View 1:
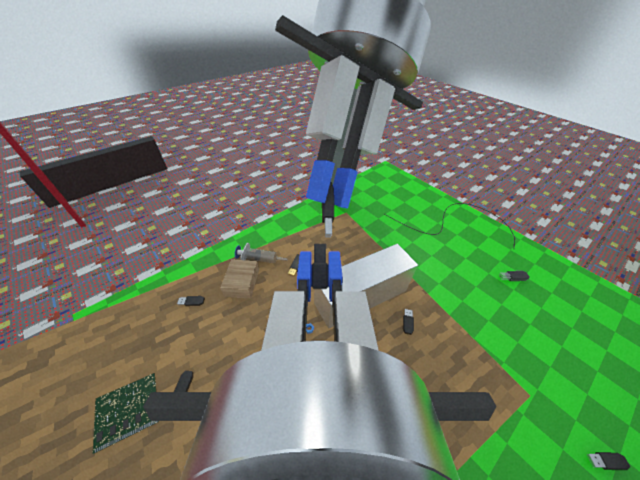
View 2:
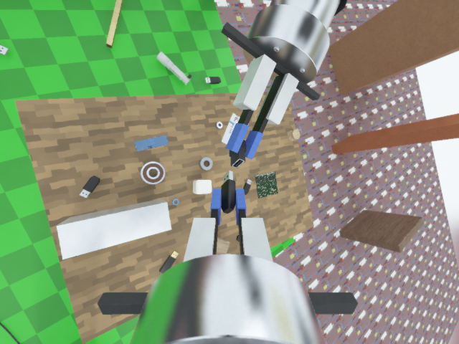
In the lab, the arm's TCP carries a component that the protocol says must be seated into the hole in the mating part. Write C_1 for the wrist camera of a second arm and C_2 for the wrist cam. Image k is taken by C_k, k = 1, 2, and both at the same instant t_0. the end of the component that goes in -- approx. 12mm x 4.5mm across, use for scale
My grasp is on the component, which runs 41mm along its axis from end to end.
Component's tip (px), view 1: (328, 235)
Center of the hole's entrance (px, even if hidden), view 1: (320, 245)
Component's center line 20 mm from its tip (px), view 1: (327, 210)
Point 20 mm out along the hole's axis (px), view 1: (320, 218)
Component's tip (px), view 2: (228, 173)
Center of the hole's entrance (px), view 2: (238, 163)
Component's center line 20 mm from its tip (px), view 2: (228, 190)
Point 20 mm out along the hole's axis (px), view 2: (238, 179)
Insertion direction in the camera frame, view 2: [0.00, -0.79, 0.61]
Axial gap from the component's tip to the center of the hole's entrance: 9.5 mm
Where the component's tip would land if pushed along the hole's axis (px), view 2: (228, 166)
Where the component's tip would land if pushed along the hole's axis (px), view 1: (328, 248)
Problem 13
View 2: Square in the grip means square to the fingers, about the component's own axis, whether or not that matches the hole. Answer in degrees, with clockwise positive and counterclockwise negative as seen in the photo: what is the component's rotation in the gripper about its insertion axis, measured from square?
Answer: +30.4°
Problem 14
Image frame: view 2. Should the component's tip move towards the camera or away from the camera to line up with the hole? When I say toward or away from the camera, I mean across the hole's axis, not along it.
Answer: Towards
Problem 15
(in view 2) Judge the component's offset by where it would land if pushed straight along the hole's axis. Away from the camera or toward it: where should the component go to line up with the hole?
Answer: Toward it
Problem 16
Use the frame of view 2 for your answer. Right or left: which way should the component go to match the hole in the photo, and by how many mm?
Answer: Right, 10.4 mm
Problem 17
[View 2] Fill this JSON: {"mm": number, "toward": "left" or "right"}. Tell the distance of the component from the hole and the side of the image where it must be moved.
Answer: {"mm": 10.4, "toward": "right"}
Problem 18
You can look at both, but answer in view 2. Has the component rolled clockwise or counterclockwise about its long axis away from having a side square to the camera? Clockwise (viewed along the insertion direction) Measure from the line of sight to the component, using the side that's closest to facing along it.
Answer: Clockwise
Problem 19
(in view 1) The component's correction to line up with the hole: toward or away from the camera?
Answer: Toward
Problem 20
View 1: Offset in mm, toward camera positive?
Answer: -9.9 mm
